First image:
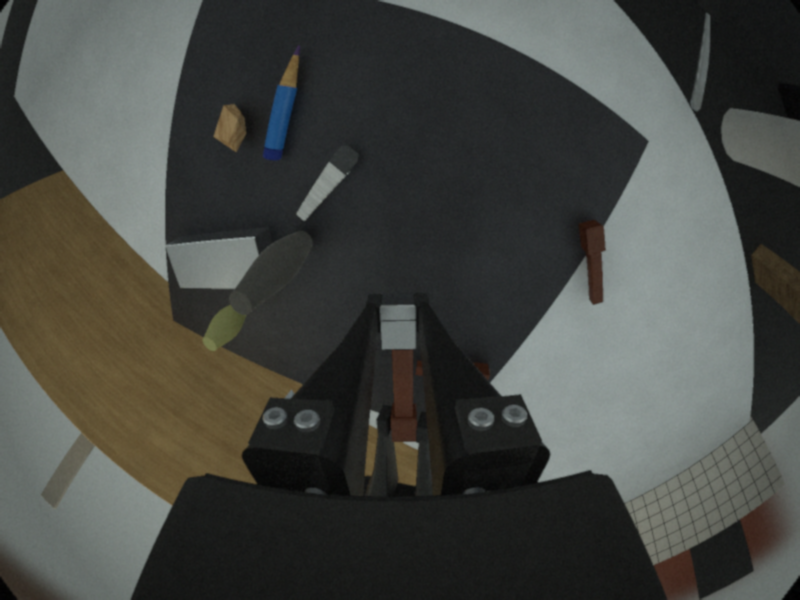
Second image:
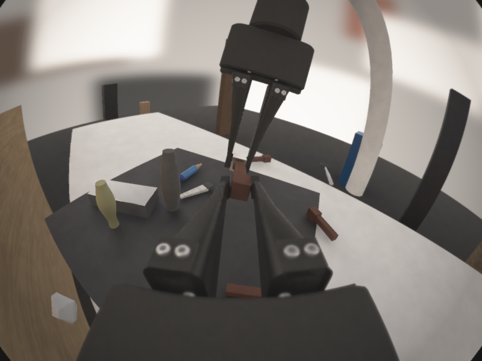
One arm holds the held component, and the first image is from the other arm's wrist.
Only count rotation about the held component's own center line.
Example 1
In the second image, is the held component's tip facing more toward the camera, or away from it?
Away
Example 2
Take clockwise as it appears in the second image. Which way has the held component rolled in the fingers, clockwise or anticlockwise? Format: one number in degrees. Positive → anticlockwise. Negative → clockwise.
-14
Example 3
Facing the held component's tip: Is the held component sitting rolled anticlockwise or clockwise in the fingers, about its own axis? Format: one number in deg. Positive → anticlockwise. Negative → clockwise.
14
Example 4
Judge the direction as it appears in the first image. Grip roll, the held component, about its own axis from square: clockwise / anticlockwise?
Anticlockwise
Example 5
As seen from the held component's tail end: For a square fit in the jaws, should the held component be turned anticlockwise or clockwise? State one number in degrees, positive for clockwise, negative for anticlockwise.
-14
